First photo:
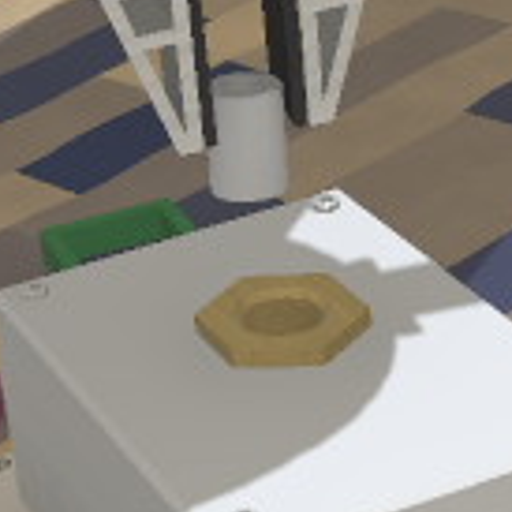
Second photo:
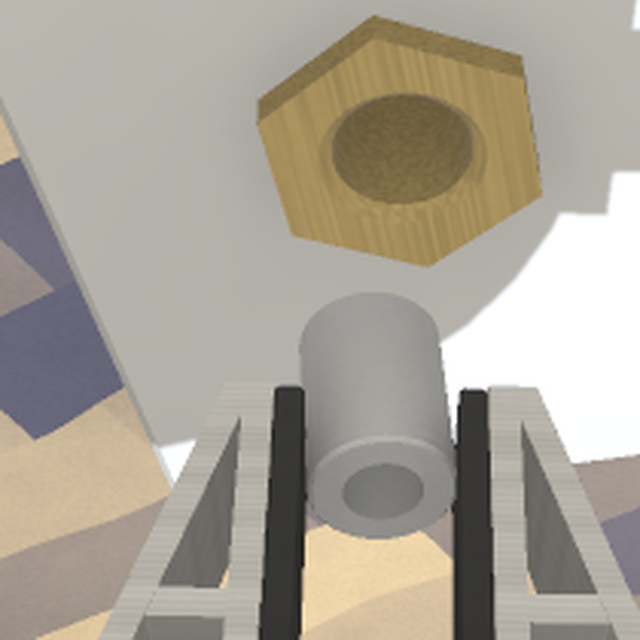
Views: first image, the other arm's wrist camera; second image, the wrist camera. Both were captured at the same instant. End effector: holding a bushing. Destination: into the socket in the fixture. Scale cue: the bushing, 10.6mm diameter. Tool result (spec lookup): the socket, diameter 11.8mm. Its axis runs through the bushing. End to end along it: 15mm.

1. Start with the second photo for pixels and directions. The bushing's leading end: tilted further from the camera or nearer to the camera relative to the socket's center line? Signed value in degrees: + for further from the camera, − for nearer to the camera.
4
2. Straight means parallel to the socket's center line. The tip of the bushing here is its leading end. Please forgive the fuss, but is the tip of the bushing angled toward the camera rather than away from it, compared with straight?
No
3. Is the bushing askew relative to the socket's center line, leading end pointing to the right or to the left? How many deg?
left, 3 deg
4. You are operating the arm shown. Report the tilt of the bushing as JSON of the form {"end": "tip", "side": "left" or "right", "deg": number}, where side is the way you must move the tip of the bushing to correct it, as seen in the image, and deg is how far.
{"end": "tip", "side": "right", "deg": 3}
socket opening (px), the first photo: (281, 311)
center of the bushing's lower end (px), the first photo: (249, 187)
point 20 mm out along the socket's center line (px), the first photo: (271, 186)
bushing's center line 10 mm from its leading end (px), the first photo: (244, 119)
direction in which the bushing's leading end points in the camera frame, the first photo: [0.11, 0.91, 0.40]
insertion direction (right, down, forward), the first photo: [0.14, 0.87, 0.47]
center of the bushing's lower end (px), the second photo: (369, 345)
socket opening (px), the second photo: (402, 160)
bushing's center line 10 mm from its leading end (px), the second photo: (378, 440)
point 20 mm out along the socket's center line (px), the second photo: (411, 336)
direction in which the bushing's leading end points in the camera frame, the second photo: [-0.06, -0.73, 0.68]
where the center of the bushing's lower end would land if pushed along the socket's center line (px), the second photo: (364, 163)
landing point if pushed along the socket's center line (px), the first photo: (260, 316)
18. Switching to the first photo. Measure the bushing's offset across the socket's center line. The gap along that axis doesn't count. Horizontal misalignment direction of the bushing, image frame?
left
